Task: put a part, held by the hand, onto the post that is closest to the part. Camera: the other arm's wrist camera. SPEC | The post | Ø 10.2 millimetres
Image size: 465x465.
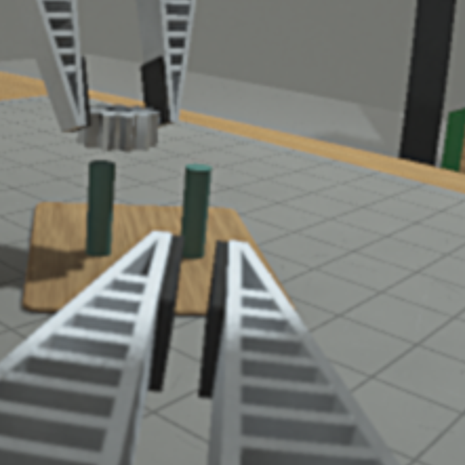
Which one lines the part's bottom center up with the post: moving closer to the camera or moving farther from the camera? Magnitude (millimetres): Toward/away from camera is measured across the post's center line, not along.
Can't tell exactly from this view: probably between 3.0 mm closer and 11.0 mm farther. A closer look or another angle would help.

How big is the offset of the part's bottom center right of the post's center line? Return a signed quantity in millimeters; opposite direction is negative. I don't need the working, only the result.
+5.1
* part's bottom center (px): [117, 143]
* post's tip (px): [102, 163]
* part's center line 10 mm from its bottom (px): [118, 117]
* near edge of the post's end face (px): [102, 166]
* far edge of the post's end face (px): [102, 160]
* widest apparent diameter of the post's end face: 27 px
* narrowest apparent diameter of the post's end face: 7 px
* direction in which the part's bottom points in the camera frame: [-0.06, 0.97, 0.23]
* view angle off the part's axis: 79°
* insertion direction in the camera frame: [-0.07, 0.96, 0.26]
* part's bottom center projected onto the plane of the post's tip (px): [115, 165]
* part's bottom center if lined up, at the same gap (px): [103, 142]
